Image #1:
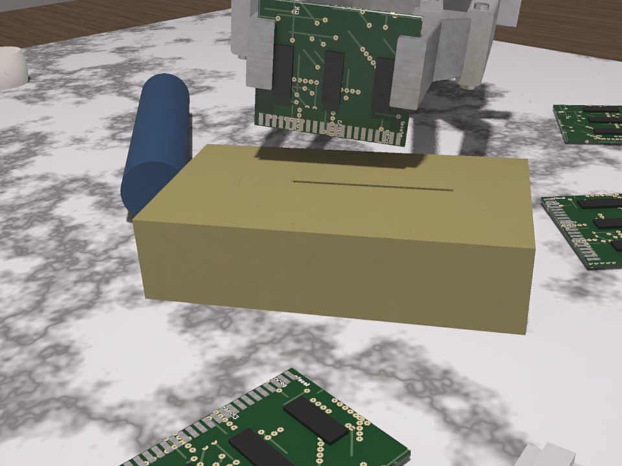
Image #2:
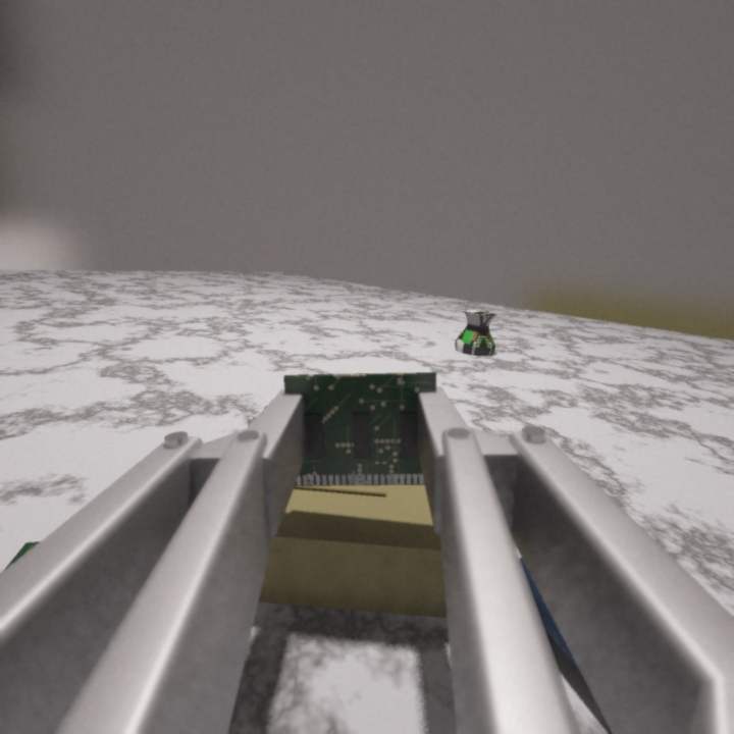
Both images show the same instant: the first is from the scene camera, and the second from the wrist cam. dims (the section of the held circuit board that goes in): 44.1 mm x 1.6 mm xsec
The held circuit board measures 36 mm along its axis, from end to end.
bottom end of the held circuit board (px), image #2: (363, 484)
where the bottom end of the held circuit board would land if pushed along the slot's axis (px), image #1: (329, 167)
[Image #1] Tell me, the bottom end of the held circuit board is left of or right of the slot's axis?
left
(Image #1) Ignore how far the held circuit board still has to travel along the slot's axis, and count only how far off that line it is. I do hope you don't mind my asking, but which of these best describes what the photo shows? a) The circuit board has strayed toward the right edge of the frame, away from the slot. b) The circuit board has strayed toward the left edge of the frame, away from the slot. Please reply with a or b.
b
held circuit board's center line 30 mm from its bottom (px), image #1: (337, 29)
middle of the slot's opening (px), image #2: (321, 489)
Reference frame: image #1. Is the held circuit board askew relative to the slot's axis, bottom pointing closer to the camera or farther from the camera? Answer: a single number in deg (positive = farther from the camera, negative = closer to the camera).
1
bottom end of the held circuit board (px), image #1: (328, 135)
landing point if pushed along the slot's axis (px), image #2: (360, 512)
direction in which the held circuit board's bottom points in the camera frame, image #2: [0.02, 0.96, 0.28]
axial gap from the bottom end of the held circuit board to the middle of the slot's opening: 10 mm
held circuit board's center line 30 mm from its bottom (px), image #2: (360, 393)
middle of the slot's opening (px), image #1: (371, 184)
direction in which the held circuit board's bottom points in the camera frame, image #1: [-0.07, 0.87, 0.48]
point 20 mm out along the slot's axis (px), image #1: (371, 115)
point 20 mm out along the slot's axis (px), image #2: (324, 436)
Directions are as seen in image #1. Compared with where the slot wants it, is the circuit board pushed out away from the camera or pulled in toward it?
Pushed out
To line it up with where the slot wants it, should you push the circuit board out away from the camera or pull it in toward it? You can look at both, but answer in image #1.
Pull in
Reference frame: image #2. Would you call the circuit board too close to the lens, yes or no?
Yes
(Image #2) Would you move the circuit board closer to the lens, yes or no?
No
